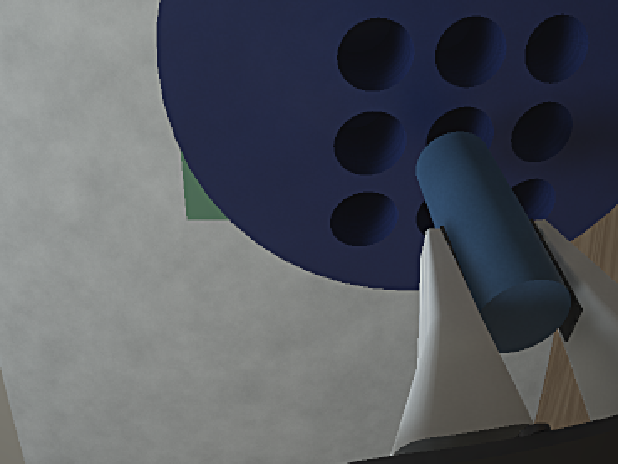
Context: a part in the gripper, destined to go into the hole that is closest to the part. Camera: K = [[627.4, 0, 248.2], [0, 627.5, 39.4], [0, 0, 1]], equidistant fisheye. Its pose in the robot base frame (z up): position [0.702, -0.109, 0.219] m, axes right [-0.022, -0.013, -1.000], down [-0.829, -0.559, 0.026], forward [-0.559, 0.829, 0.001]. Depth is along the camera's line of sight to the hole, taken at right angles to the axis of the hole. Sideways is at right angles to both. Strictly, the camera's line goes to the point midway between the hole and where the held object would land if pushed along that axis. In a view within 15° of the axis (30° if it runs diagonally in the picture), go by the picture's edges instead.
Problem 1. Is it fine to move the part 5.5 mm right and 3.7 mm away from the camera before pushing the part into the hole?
Yes. It's already straight, so go ahead.
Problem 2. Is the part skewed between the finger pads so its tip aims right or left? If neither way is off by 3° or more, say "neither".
neither
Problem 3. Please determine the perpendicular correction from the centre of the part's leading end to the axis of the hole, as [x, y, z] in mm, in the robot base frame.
[-0.2, 0.0, -6.7]
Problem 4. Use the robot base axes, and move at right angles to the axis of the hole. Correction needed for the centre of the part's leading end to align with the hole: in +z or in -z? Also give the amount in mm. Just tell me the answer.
-z, 6.7 mm
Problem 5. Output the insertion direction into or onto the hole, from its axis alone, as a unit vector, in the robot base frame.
[-0.23, 0.97, 0.00]
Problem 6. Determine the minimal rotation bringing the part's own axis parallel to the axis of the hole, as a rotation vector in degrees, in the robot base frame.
[2, 0, 0]
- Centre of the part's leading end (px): (453, 165)
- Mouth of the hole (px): (460, 138)
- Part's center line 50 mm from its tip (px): (509, 288)
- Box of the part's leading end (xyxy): [416, 131, 489, 196]
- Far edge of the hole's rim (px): (474, 163)
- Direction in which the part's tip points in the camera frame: [0.03, -0.36, 0.93]
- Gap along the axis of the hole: 14.3 mm
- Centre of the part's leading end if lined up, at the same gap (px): (475, 164)
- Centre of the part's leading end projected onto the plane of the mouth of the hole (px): (439, 139)
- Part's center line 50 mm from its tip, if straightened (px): (516, 287)
